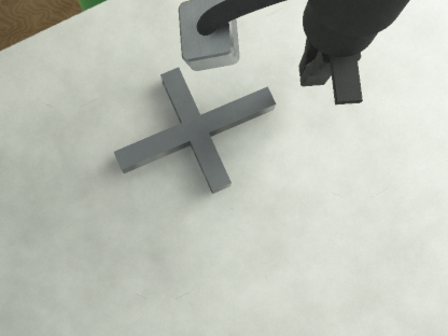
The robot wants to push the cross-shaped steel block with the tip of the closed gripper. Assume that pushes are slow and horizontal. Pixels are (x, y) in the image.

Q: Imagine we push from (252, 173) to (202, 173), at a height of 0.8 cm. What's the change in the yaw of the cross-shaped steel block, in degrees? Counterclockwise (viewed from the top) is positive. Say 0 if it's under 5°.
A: -23
